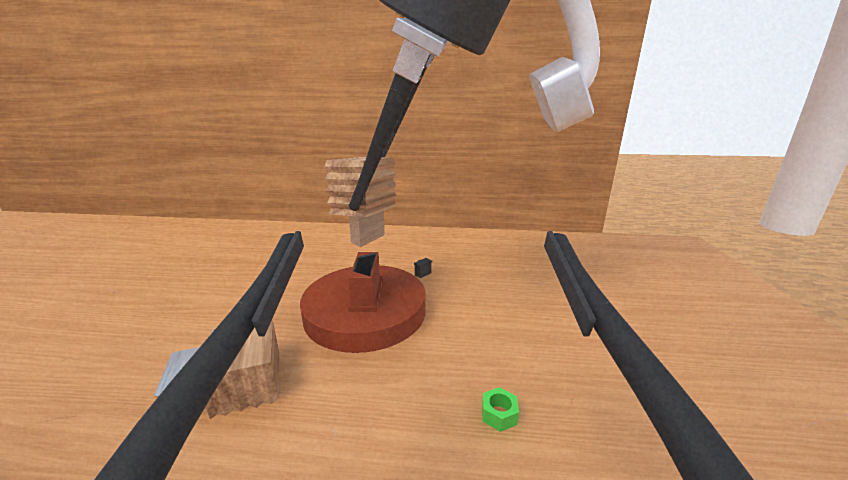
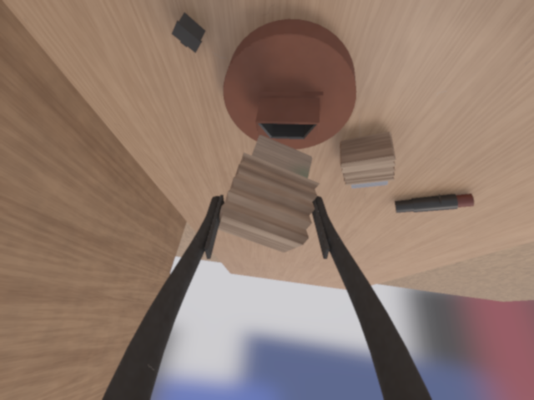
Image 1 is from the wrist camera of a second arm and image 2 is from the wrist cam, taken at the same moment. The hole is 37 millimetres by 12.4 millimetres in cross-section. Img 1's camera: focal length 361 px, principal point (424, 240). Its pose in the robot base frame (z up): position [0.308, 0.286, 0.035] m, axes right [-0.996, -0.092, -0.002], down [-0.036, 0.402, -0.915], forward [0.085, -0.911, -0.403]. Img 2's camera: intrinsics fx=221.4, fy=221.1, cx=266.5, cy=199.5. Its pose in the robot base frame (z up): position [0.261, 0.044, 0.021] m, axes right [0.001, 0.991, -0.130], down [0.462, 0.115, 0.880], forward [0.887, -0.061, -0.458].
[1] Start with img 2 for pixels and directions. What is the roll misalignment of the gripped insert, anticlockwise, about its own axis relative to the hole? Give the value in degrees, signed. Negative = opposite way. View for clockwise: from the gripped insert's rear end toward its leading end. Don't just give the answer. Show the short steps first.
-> Across its leading end, its midline runs from (260, 140) to (306, 160)
Matched to the hole, that would run from (259, 147) to (308, 154)
So it's rolled about 22° clockwise
So: -22
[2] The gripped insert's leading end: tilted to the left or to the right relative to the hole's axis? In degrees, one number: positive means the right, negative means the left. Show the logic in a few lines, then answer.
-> Leading end at (283, 150)
50 mm back along its center line: (262, 219)
If it were straight, that would be at (274, 221)
The difference has a component of 12.8 px to the left
At about 1.81 px/mm, that's 12.8 / 1.81 = 7.1 mm
Its rear end leans asin(7.1 / 50) = 8° that way, so its leading end points to the right
So: +8
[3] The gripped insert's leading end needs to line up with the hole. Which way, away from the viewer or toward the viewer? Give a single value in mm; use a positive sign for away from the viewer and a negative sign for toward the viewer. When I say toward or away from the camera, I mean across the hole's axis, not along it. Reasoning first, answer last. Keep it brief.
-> Img 2: leading end at (283, 150), hole at (286, 131)
Img 1: leading end at (366, 240), hole at (364, 263)
Let g be the gap along the axis, d the offset away from img 2's camera, and s the offset to the right in img 2
s ≈ -0.6 mm
In img 2 it looks 12.1 mm out along the axis: 0.71 g + 0.71 d = 12.1
In img 1 it looks 2.6 mm across the axis (right is positive): -0.96 d - 0.29 s = 2.6
Solving: g = 19.6 mm, d = -2.5 mm
So: +2.5
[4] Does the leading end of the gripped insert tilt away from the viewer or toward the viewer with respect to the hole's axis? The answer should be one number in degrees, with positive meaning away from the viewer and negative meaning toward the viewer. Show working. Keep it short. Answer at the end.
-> Leading end at (283, 150)
50 mm back along its center line: (262, 219)
If it were straight, that would be at (274, 221)
The difference has a component of 0.9 px away from the viewer
At about 0.68 px/mm, that's 0.9 / 0.68 = 1.3 mm
Its rear end leans asin(1.3 / 50) = 1° that way, so its leading end points toward the viewer
So: -1
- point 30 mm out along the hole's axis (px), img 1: (361, 227)
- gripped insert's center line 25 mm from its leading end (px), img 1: (364, 207)
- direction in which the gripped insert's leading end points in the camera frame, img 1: [0.01, 0.96, 0.27]
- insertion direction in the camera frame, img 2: [0.13, -0.88, 0.46]
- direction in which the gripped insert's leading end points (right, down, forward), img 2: [0.27, -0.87, 0.42]
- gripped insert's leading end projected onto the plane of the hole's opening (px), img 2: (286, 128)
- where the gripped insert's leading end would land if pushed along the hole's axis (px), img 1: (367, 263)
